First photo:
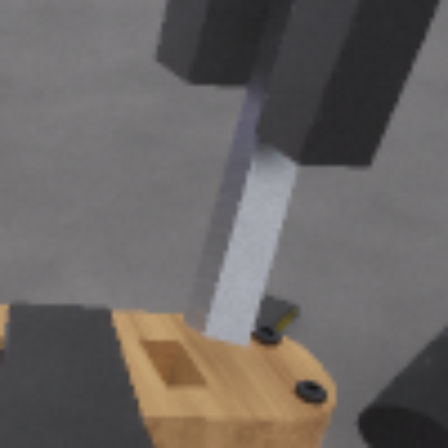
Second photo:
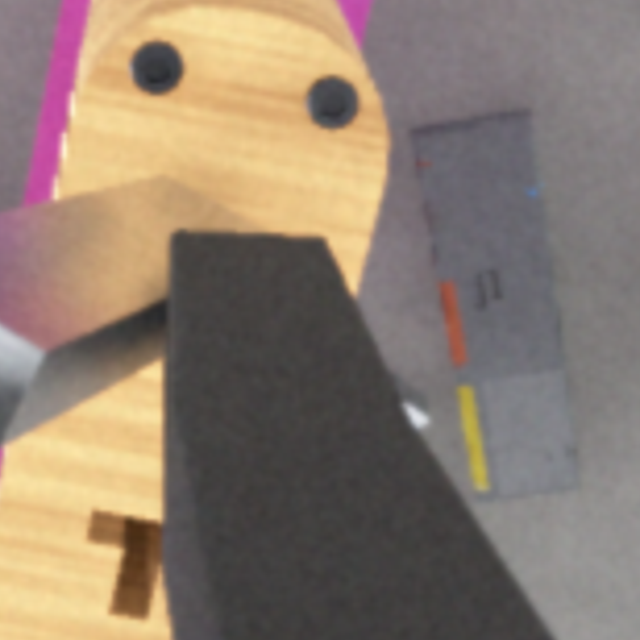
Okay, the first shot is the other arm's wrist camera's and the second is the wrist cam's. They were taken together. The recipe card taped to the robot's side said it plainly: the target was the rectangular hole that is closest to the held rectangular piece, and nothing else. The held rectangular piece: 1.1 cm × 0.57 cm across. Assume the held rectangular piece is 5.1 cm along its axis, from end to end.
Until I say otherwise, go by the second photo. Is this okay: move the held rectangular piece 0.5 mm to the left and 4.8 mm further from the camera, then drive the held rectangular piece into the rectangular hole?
Not yet. Tilt the held rectangular piece's rear end 16.4° to the right and 14.8° further from the camera, pivoting on its leading end. Turn it 12.9° anticlockwise, as seen from its rear end. Then make that move, and slide it straight in.

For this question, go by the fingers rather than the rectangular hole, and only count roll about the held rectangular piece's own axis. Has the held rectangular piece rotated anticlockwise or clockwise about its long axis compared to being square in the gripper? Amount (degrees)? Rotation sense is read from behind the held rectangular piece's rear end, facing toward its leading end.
Clockwise, 23.9°

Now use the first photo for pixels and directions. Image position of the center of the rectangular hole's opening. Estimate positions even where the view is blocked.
(173,363)

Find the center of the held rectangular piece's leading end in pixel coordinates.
(213,334)

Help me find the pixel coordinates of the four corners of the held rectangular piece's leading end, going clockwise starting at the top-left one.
(182,323), (223,333), (247,346), (203,335)

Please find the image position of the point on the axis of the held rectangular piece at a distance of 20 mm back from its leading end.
(256,180)

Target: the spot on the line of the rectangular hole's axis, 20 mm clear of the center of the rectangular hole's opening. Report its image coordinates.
(216,220)

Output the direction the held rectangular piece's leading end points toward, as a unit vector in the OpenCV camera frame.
[-0.25, 0.96, 0.10]

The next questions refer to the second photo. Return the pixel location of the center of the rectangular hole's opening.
(205,280)

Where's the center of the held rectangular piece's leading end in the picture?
(209,240)

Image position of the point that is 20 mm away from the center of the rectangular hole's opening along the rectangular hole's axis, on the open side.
(212,385)

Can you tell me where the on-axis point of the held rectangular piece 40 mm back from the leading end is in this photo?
(12,315)

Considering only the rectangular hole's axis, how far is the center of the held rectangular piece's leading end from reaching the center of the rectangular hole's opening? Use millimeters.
4.0 mm

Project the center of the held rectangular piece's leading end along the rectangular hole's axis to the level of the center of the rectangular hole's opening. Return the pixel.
(208,222)

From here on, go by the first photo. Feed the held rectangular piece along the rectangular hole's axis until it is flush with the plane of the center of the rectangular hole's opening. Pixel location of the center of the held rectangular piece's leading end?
(205,361)
